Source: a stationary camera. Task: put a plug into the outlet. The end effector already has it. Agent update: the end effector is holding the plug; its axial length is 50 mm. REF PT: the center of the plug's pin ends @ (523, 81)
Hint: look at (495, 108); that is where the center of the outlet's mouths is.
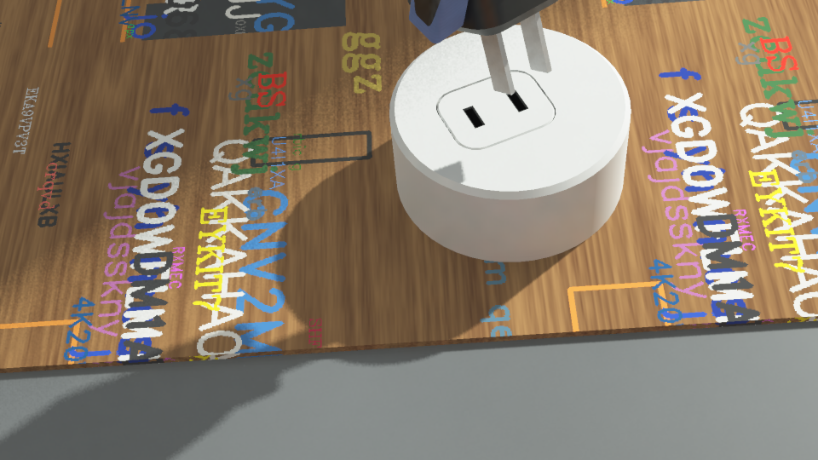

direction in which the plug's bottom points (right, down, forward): [0.25, 0.85, 0.47]
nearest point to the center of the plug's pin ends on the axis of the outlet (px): (495, 60)
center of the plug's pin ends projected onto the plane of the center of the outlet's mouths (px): (522, 130)
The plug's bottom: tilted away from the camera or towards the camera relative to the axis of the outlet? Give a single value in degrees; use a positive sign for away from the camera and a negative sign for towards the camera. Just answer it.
-22
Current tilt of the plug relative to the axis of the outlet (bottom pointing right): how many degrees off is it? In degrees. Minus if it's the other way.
12
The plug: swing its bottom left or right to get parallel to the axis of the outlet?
left
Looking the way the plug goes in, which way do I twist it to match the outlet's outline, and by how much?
Clockwise, 18°
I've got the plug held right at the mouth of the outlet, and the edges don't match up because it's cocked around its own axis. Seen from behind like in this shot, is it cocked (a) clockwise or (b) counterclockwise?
b
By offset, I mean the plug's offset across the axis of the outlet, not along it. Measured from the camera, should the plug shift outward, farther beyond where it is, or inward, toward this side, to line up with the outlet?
Outward
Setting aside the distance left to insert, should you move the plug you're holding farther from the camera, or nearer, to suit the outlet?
Farther
